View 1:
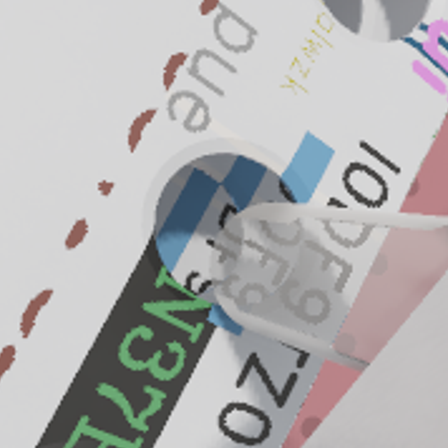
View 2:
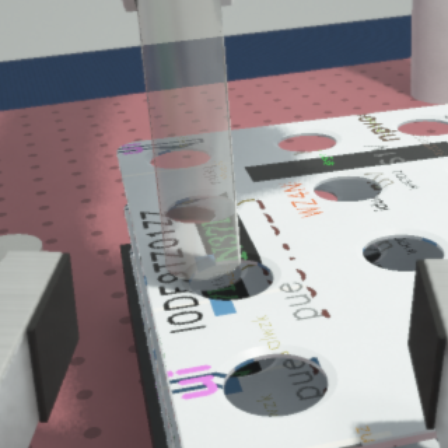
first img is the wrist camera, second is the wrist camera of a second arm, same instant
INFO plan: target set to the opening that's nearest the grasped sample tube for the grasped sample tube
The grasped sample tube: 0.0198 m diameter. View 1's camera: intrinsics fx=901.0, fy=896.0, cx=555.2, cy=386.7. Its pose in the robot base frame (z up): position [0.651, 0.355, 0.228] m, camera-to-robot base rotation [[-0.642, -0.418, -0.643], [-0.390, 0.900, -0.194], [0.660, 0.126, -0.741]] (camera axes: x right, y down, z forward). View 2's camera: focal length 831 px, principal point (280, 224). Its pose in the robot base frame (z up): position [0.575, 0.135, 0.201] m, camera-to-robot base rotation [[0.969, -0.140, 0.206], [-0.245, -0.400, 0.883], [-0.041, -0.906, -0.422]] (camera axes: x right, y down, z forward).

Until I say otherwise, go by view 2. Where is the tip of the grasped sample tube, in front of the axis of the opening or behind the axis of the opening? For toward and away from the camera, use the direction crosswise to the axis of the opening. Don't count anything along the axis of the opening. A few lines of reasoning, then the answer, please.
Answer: View 2: tip at (203, 266), opening at (231, 275)
View 1: tip at (274, 268), opening at (236, 230)
Let g be the gap along the axis, d the offset away from view 2's camera, and s the offset to the right in view 2
s ≈ -7.0 mm
In view 2 it looks 3.0 mm out along the axis: 0.88 g + 0.47 d + 0.01 s = 3.0
In view 1 it looks 5.0 mm out along the axis: 0.38 g - 0.6 d - 0.71 s = 5.0
Solving: g = 2.6 mm, d = 1.6 mm
=> behind
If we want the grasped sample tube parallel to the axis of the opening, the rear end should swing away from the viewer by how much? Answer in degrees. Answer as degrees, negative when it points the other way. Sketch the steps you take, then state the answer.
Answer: If it were straight, the grasped sample tube would be seen about 63° from end-on
It's seen about 67° from end-on
Its rear end leans 67 - 63 = 4° away from the viewer, so its tip points toward the viewer
=> -4
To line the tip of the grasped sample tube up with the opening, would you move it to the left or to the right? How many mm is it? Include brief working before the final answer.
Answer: Tip at (203, 266), opening at (231, 275)
Gap along the axis ≈ 2.6 mm
Pushed straight in, it lands at (204, 275)
Its miss has a component of 26.6 px to the left
Scale that way ≈ 3.79 px/mm
Offset = 26.6 / 3.79 = 7.0 mm
=> 7.0 mm right
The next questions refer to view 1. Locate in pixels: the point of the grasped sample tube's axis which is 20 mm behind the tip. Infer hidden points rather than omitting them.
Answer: (333, 282)
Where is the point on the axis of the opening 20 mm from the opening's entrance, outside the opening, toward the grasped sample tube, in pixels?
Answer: (296, 230)
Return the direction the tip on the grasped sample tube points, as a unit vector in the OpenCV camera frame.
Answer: [-0.63, -0.19, 0.76]
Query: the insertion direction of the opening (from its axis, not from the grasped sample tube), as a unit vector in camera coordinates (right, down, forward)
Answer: [-0.66, -0.13, 0.74]
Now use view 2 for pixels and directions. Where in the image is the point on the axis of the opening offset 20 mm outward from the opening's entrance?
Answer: (226, 206)
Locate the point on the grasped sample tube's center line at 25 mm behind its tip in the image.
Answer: (195, 175)
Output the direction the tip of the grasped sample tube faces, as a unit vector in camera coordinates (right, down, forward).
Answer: [0.05, 0.93, 0.35]
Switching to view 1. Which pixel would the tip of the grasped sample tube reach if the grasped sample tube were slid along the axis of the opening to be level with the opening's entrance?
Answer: (267, 268)
